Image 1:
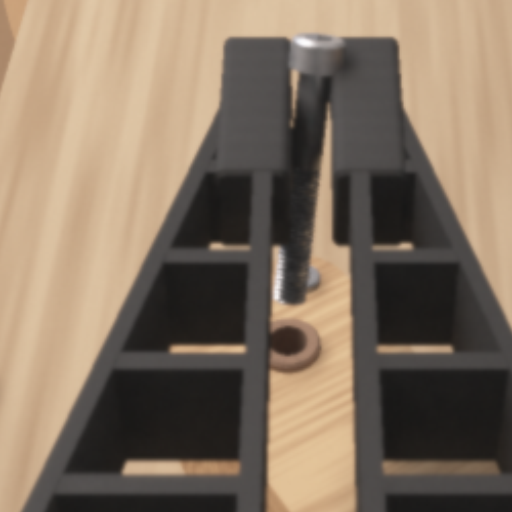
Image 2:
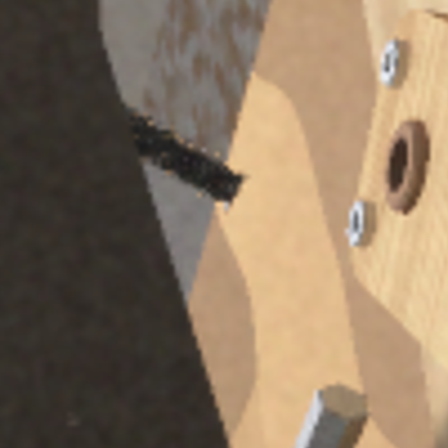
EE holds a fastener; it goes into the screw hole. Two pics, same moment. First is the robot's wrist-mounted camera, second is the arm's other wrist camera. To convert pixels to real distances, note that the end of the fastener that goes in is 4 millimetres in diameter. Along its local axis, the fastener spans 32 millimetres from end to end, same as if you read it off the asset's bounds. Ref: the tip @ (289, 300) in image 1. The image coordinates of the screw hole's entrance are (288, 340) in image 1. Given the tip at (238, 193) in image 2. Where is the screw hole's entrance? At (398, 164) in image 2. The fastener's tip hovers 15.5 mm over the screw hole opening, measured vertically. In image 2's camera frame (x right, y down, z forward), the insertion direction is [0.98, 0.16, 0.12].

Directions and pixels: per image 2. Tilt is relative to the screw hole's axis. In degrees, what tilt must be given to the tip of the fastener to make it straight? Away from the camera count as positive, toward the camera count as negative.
+15°

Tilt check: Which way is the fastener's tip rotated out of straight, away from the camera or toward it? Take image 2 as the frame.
The tip is rotated 15° toward the camera.

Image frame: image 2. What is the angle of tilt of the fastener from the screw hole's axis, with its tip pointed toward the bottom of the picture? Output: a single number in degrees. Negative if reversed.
22

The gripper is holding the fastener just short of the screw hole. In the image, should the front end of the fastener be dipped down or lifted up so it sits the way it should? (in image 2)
up

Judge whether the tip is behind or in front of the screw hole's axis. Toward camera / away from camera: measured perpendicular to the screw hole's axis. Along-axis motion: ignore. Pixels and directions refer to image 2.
in front
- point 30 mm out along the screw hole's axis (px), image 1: (285, 168)
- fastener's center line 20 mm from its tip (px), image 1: (308, 137)
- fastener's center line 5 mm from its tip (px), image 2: (187, 163)
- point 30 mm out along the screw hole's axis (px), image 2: (69, 113)
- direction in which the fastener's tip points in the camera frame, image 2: [0.85, 0.50, -0.15]
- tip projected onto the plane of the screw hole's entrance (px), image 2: (410, 219)
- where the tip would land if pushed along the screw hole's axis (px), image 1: (290, 384)

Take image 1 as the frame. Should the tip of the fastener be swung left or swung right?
It should be swung right.
